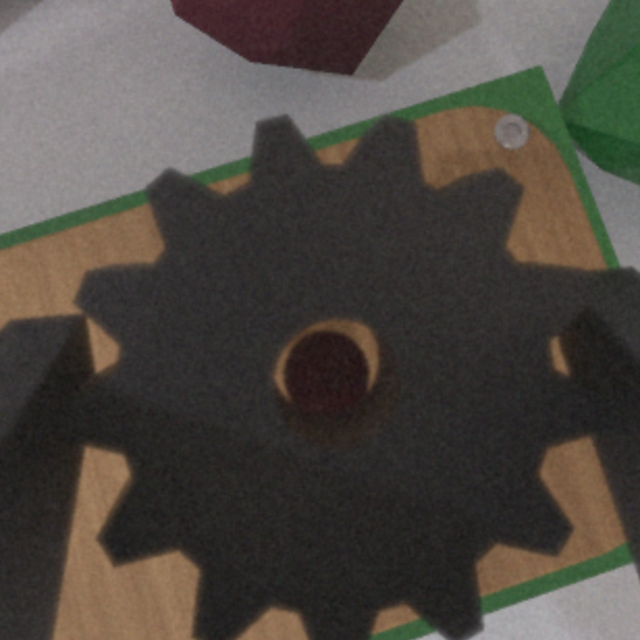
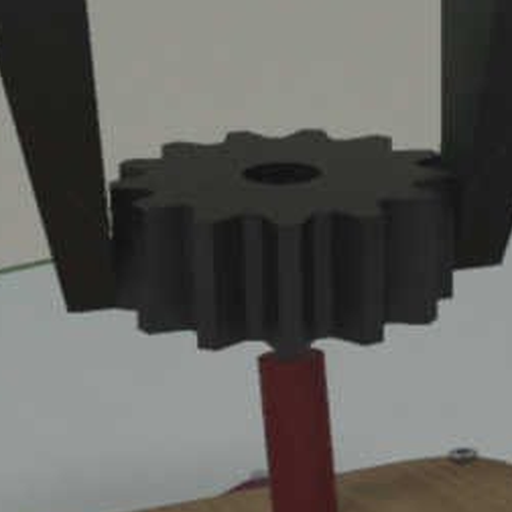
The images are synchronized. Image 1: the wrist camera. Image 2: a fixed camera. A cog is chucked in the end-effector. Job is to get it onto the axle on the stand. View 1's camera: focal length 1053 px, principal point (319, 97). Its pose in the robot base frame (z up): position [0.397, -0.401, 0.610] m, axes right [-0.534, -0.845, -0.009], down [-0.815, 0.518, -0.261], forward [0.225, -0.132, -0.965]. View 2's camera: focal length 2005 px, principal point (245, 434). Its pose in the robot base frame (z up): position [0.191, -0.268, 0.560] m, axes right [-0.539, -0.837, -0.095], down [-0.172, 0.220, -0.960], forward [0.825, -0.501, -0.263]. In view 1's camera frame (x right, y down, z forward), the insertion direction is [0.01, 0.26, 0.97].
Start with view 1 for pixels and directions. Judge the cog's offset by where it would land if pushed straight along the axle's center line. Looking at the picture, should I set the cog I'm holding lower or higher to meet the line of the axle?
lower
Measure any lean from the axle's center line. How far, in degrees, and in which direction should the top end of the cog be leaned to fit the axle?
4° to the left
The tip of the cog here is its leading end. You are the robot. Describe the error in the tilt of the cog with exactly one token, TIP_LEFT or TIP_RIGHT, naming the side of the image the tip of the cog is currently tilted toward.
TIP_LEFT
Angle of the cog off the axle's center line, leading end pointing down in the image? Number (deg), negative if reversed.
-8
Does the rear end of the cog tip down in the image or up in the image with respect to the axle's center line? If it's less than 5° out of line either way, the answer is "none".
Down
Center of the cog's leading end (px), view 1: (325, 358)
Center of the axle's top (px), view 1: (326, 374)
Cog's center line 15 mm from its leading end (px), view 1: (337, 383)
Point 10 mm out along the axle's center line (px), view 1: (326, 373)
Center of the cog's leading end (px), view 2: (284, 293)
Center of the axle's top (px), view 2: (290, 355)
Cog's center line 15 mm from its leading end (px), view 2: (281, 178)
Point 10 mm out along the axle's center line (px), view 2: (283, 277)
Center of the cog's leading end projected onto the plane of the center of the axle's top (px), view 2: (289, 352)
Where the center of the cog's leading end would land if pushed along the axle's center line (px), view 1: (325, 360)
